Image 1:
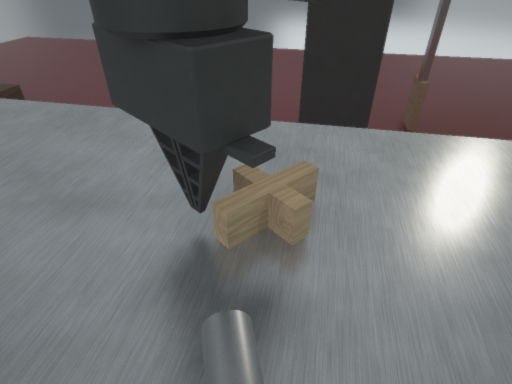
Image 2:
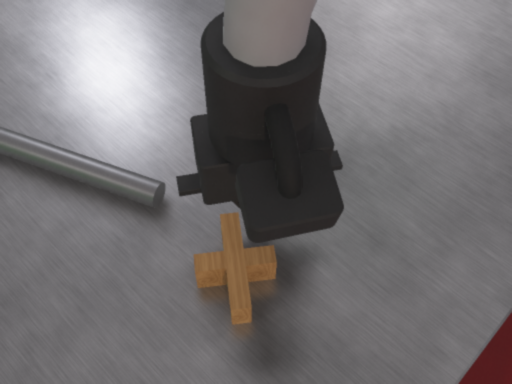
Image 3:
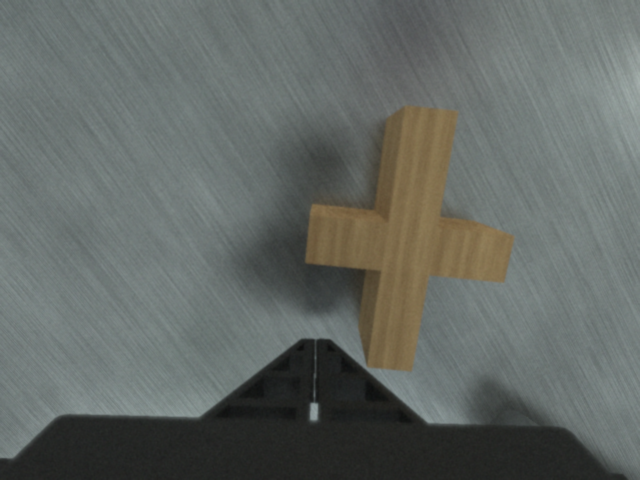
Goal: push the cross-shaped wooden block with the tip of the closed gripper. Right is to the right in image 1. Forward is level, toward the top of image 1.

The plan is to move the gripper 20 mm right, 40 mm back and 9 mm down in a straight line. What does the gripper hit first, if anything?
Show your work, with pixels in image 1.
Path of the gripper's tip: (197, 208) to (223, 264)
Height above the table: 14 mm to 5 mm
After 6 mm, a finger hits the cross-shaped wooden block at (212, 202).
Answer: The cross-shaped wooden block
